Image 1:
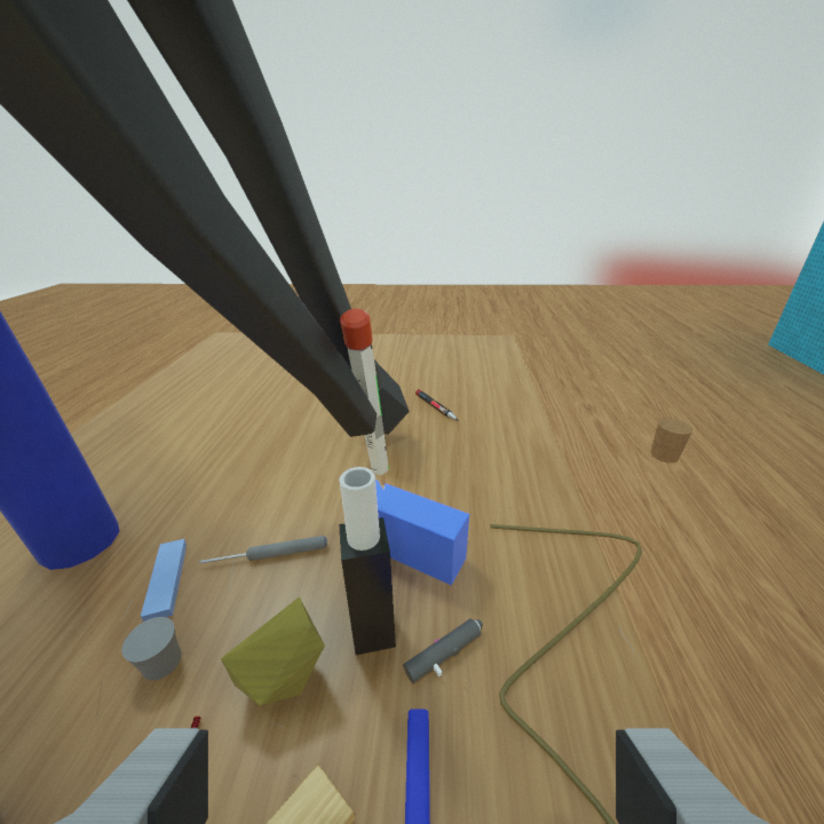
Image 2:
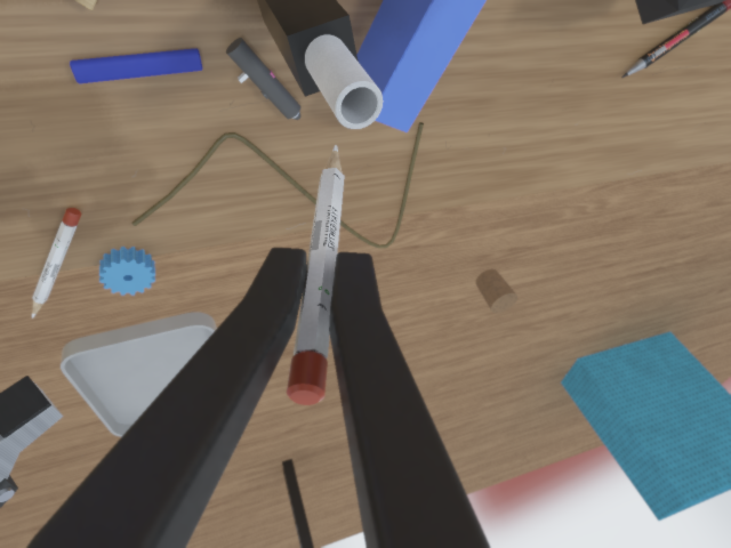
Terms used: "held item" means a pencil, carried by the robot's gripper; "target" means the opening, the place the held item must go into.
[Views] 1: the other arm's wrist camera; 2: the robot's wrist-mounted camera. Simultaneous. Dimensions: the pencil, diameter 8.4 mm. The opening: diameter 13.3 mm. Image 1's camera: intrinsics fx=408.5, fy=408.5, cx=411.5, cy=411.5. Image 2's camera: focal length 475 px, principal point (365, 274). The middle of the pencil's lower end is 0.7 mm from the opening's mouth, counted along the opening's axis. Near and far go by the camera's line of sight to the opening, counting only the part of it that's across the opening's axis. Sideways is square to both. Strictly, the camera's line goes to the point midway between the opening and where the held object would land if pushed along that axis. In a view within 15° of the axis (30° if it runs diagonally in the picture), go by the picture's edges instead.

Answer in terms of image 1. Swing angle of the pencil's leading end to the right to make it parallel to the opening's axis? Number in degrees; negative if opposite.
-4
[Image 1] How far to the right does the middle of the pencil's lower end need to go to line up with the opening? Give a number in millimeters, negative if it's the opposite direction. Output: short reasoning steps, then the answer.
Leading end at (383, 488), opening at (357, 477)
Gap along the axis ≈ 0.7 mm
Pushed straight in, it lands at (383, 489)
Its miss has a component of 25.0 px to the right
Scale that way ≈ 2.1 px/mm
Offset = 25.0 / 2.1 = 11.9 mm
Final answer: -11.9
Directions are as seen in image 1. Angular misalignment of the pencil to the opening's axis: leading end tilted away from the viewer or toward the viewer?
away
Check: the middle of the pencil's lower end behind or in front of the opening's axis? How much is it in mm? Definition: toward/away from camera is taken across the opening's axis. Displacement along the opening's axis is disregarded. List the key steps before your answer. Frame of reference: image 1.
Image 1: leading end at (383, 488), opening at (357, 477)
Image 2: leading end at (335, 146), opening at (359, 106)
Let g be the gap along the axis, d the offset away from image 1's camera, and s the offset to the right in image 1
s ≈ 11.9 mm
In image 1 it looks -6.6 mm out along the axis: 0.78 g + 0.63 d - 0.02 s = -6.6
In image 2 it looks -14.8 mm across the axis (right is positive): 0.92 d - 0.4 s = -14.8
Solving: g = 0.7 mm, d = -10.9 mm
Final answer: in front, 10.9 mm
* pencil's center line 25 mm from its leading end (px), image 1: (378, 460)
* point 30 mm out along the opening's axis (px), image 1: (351, 425)
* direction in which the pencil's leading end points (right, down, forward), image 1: [0.03, 0.63, 0.78]
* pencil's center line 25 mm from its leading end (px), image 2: (330, 188)
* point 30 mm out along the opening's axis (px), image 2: (391, 153)
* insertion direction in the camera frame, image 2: [-0.33, -0.70, 0.64]
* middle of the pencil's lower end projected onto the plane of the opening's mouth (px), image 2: (335, 145)
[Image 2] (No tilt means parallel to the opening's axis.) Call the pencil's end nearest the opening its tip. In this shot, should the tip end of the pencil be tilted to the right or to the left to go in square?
It should be tilted to the left.
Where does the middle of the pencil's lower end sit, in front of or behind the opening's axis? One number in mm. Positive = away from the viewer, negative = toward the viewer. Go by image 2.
7.6
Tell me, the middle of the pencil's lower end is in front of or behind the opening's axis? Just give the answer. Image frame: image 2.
behind
